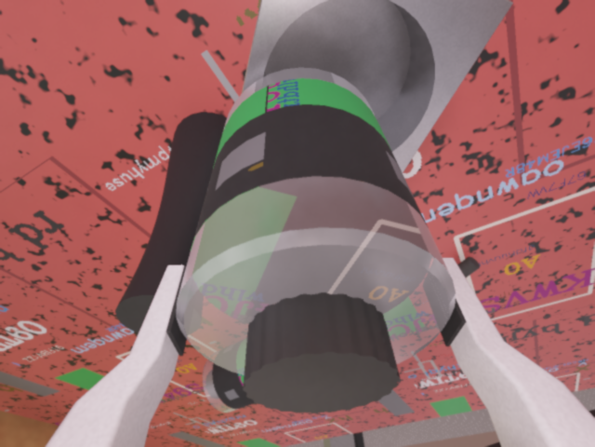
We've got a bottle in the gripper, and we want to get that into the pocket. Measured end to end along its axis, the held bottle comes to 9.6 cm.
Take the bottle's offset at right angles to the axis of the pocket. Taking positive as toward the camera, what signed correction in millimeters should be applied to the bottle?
+14.9 mm

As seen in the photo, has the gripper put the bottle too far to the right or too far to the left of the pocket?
It has put it too far to the left.

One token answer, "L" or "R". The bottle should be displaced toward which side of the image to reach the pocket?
R

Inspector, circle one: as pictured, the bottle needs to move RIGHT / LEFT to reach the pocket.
Right
